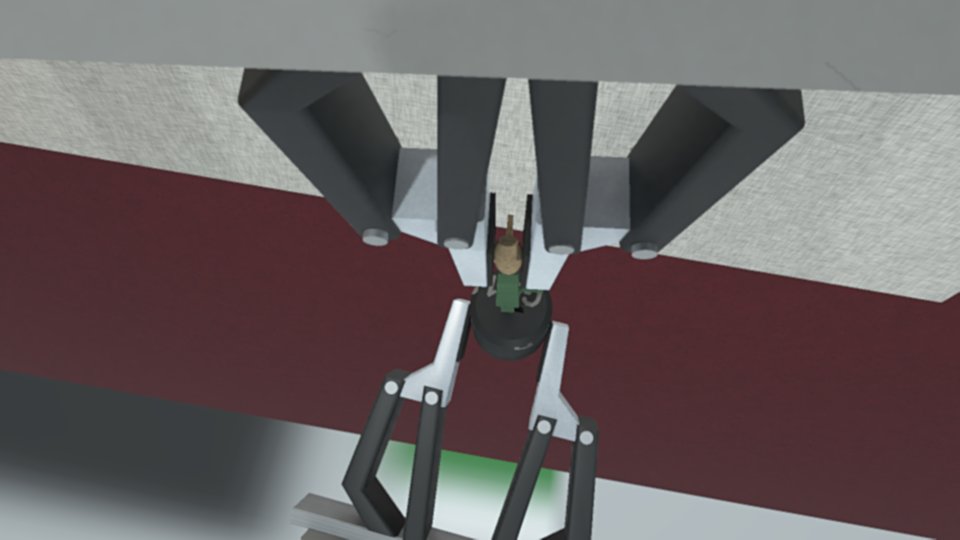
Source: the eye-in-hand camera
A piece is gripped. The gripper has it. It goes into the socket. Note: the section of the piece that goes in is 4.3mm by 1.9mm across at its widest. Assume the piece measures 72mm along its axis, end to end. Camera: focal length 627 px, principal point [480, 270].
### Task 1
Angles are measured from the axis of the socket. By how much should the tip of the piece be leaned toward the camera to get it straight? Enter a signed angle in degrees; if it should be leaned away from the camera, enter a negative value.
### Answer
3°
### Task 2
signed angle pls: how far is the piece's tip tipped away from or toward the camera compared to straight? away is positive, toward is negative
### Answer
+3°
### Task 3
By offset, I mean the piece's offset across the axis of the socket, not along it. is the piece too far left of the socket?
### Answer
yes
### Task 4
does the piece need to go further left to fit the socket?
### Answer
no
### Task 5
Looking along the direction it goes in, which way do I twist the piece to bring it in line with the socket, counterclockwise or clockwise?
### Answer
Twist it 10° clockwise.
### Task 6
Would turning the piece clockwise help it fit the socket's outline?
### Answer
Yes.
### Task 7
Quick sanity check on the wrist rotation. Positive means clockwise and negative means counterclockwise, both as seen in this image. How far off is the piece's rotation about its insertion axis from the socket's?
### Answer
-10°
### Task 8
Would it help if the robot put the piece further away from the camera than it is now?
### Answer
Yes
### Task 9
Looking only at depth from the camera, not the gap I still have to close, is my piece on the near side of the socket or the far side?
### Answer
It's on the near side.
